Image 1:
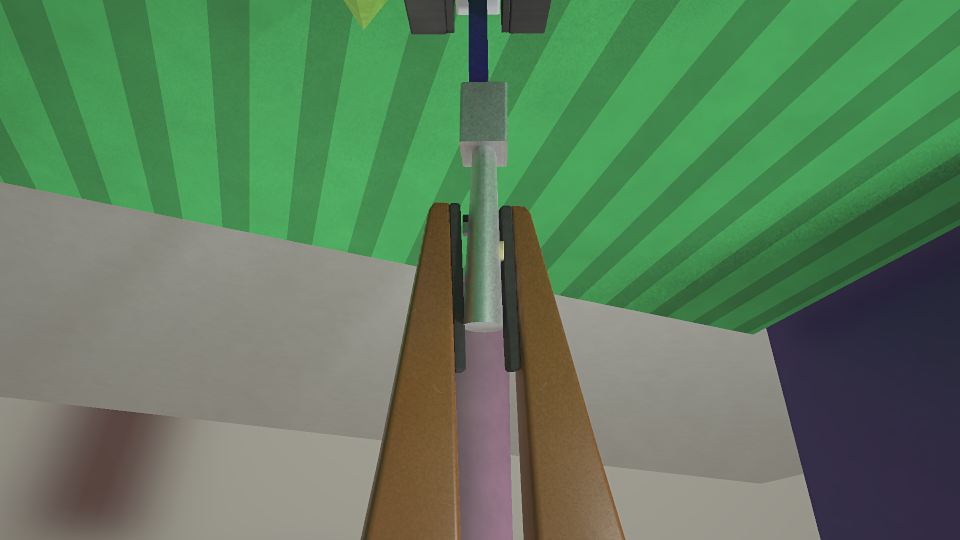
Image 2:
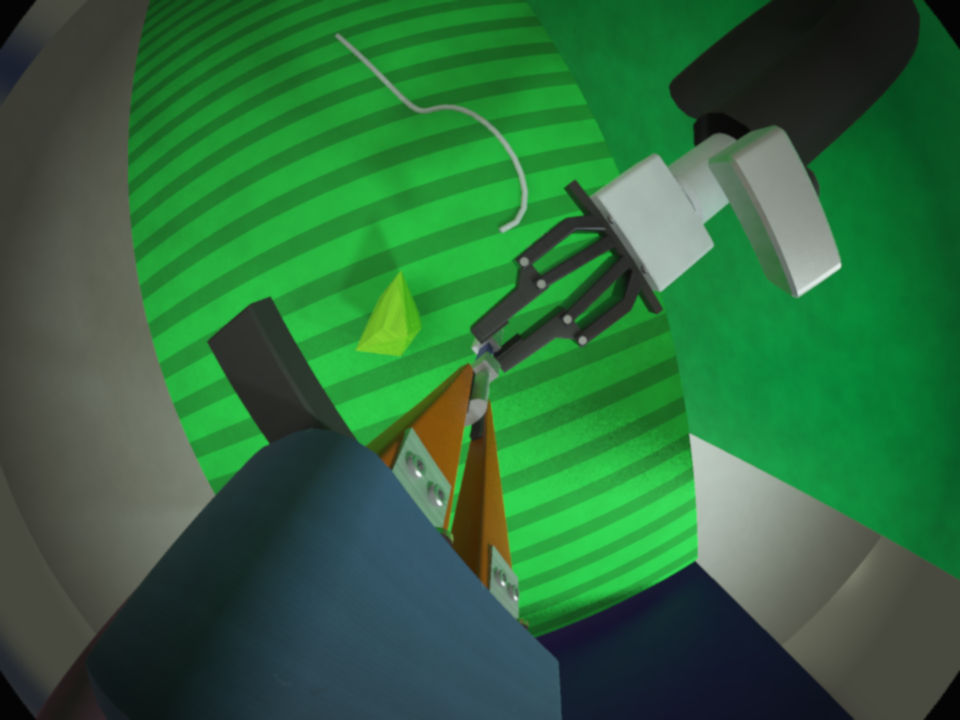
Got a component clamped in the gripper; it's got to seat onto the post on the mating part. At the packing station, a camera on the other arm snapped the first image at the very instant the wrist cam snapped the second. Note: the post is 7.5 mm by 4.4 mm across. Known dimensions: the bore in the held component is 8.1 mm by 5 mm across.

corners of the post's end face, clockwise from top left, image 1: (468,77), (488,77), (488,95), (469,95)
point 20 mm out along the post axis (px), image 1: (479,166)
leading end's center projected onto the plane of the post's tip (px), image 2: (485,363)
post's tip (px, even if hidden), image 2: (482,362)
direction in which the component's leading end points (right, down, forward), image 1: [0.01, -0.97, 0.23]
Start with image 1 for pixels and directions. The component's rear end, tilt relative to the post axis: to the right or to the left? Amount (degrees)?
left, 1.2 degrees
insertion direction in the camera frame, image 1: [-0.01, -0.97, 0.24]
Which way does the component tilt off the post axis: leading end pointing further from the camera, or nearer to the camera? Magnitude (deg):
nearer, 1.1 degrees
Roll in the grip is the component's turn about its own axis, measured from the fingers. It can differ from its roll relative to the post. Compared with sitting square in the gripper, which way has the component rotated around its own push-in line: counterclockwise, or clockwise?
It has rotated counterclockwise, by 15.3 degrees.
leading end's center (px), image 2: (484,365)
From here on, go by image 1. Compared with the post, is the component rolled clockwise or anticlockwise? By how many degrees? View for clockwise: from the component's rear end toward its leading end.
anticlockwise, 2.0 degrees
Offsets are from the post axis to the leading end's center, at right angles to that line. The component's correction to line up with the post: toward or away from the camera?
Away
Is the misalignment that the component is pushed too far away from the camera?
No
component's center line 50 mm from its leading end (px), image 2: (469,410)
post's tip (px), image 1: (478,86)
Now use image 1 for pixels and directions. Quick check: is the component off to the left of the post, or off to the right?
It's off to the right.
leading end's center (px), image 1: (484,97)
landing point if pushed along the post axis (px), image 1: (484,83)
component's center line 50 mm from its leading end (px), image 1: (482,314)
